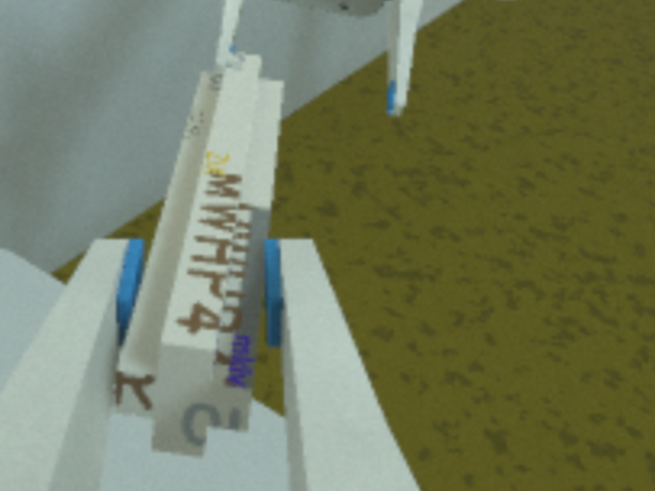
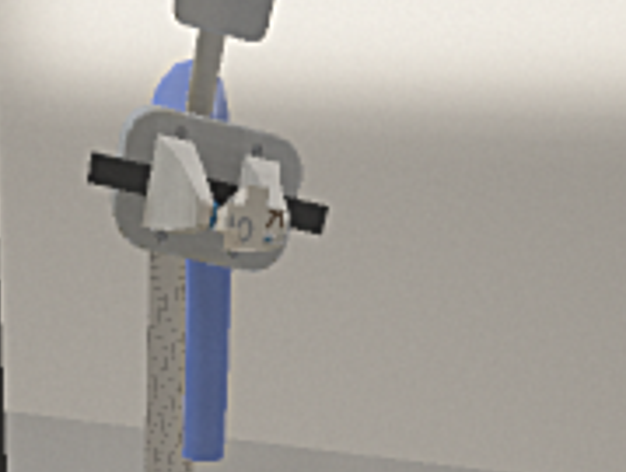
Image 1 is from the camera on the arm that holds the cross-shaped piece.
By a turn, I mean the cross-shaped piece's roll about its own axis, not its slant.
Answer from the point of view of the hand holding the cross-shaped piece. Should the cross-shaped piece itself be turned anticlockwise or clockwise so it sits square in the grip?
Anticlockwise
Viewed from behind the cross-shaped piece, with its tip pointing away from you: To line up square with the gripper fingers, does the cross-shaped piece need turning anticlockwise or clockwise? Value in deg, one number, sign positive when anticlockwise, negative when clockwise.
5
